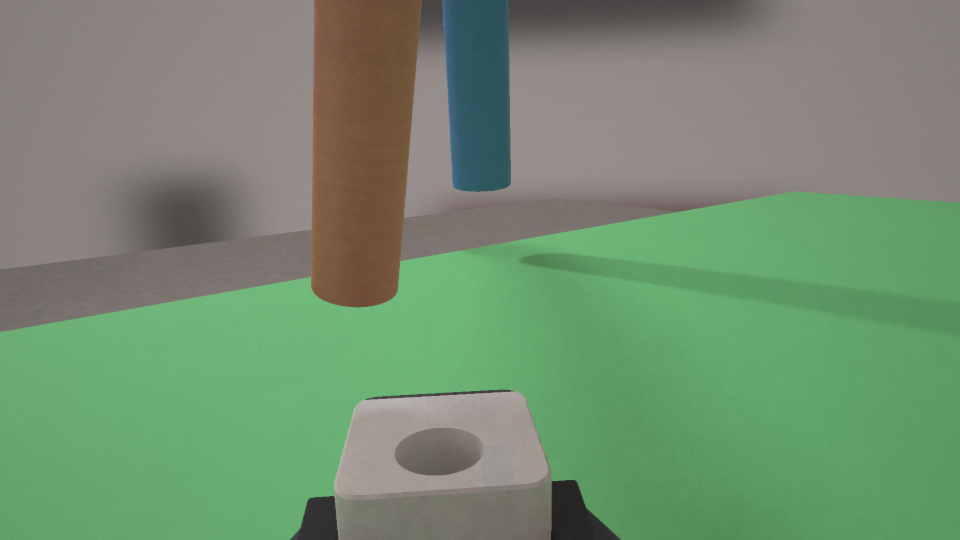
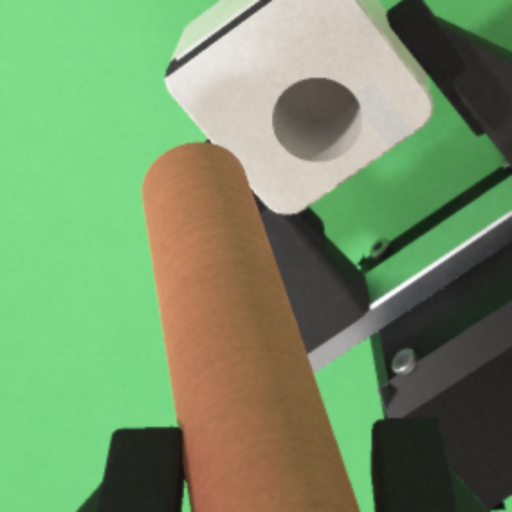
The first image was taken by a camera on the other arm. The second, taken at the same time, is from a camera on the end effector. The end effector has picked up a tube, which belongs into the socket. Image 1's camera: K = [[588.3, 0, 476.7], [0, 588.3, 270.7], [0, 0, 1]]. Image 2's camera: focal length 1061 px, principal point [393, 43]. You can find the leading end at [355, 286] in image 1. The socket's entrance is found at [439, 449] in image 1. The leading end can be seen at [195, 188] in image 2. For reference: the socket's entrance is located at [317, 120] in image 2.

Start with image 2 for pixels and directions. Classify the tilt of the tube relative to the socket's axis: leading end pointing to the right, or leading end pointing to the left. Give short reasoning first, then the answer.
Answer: Leading end at [195, 188]
50 mm back along its center line: [255, 434]
If it were straight, that would be at [132, 411]
The difference has a component of 125.0 px to the right
At about 10.18 px/mm, that's 125.0 / 10.18 = 12.3 mm
Its rear end leans asin(12.3 / 50) = 14° that way, so its leading end points to the left
Final answer: Left

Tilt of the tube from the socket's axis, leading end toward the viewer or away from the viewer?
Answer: Toward
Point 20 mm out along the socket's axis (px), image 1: [434, 339]
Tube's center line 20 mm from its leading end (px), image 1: [360, 175]
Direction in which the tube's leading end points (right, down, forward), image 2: [-0.29, -0.37, 0.88]
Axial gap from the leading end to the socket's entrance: 26.6 mm
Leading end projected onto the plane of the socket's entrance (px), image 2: [214, 119]
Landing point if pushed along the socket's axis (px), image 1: [365, 424]
